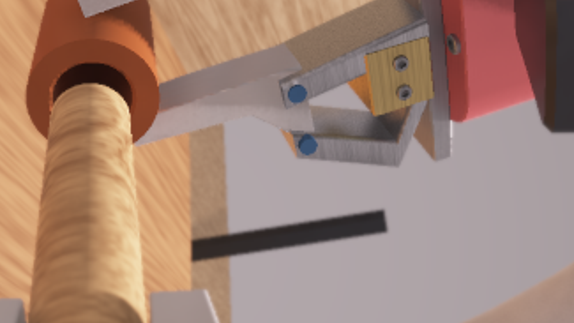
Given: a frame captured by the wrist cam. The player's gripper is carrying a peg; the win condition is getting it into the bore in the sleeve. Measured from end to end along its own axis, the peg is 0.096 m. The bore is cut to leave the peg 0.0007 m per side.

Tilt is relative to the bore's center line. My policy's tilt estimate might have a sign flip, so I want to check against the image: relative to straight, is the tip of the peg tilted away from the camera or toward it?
The tip is tilted away from the camera.

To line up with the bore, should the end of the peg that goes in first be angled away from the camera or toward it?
toward

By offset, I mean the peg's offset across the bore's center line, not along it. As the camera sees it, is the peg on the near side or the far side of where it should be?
the near side
